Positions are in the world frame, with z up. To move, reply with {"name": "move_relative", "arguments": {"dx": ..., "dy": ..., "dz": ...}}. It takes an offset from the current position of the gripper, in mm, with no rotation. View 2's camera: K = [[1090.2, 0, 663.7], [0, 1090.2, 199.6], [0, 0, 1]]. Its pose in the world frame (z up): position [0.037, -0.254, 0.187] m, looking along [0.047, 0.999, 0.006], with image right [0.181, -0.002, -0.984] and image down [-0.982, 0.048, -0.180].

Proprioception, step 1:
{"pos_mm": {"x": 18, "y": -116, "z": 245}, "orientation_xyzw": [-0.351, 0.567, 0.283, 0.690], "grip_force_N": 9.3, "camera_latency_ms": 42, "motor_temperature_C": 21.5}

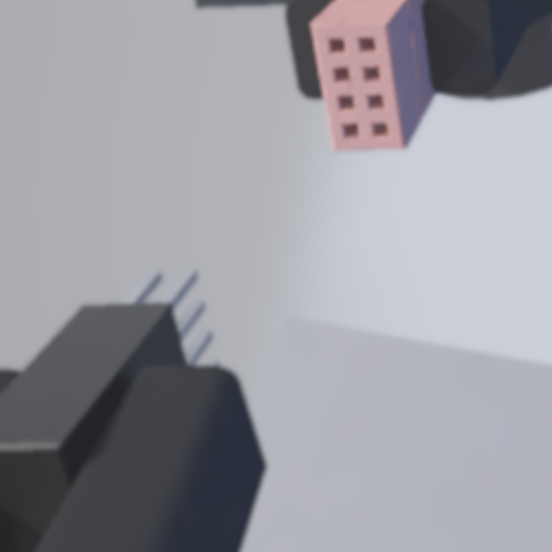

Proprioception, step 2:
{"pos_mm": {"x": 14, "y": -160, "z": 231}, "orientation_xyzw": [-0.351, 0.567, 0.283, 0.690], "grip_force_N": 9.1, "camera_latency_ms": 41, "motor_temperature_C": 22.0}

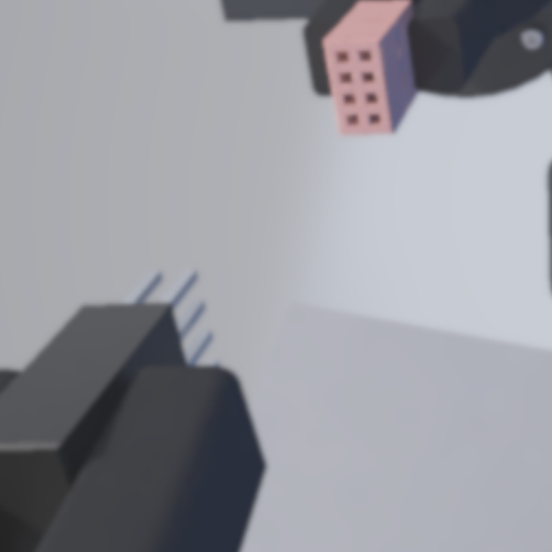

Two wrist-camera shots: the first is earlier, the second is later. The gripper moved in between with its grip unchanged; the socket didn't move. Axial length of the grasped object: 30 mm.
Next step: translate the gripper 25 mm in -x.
{"name": "move_relative", "arguments": {"dx": -25, "dy": 0, "dz": 0}}

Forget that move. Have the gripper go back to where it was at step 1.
{"name": "move_relative", "arguments": {"dx": 4, "dy": 44, "dz": 14}}
